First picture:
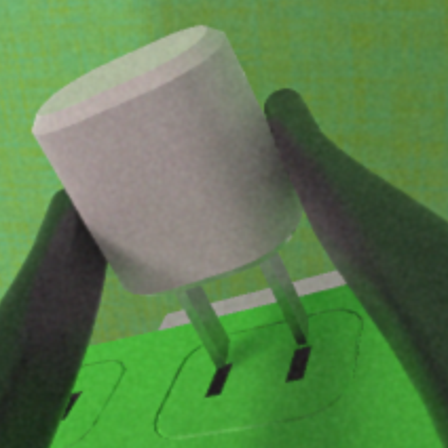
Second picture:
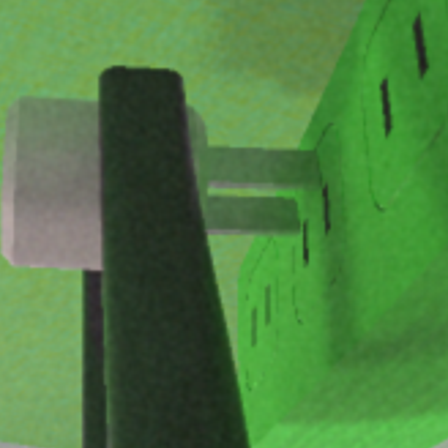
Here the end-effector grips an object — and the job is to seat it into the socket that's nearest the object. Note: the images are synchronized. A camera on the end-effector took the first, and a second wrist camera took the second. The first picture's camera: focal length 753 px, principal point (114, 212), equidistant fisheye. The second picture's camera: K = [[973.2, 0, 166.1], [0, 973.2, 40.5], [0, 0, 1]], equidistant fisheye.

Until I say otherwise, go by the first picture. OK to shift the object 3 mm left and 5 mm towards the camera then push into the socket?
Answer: Not yet. Tilt the object's back end 3 degrees away from the camera, pivoting on its tip. Twist it 8 degrees clockwise, as seen from its back end. Then make that move, and guide it straight in.

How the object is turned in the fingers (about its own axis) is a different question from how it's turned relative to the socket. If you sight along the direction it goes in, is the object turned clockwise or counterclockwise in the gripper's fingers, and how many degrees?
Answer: Clockwise, 9 degrees

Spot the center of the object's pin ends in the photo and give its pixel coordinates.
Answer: (263, 345)

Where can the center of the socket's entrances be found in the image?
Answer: (258, 372)

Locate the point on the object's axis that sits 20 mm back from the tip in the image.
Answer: (208, 235)

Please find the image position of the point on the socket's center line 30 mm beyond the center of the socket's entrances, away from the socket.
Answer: (164, 193)

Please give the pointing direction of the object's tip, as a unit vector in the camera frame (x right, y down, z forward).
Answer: [0.46, 0.82, 0.33]

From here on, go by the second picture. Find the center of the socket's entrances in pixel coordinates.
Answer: (315, 226)

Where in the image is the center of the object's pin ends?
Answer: (308, 194)

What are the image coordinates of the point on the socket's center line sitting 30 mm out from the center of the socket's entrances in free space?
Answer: (114, 213)

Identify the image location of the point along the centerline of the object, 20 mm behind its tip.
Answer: (178, 190)

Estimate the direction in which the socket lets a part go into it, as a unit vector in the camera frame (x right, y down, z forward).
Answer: [0.99, 0.09, 0.08]

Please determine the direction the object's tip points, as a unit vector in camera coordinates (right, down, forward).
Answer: [0.99, 0.06, 0.13]

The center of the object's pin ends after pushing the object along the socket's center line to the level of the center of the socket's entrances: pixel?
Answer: (313, 194)

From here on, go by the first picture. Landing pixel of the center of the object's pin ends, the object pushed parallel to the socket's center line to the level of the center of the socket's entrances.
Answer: (265, 349)

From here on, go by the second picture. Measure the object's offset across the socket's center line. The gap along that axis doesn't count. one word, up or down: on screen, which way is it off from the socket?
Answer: up

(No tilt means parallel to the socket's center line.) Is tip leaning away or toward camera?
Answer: away

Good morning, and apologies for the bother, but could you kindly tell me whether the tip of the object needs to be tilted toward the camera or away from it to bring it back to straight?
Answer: Toward

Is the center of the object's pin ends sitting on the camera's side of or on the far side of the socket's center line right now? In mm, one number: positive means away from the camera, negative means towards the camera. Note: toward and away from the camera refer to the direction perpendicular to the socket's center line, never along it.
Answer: 2

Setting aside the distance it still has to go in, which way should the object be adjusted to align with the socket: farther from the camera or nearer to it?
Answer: Nearer
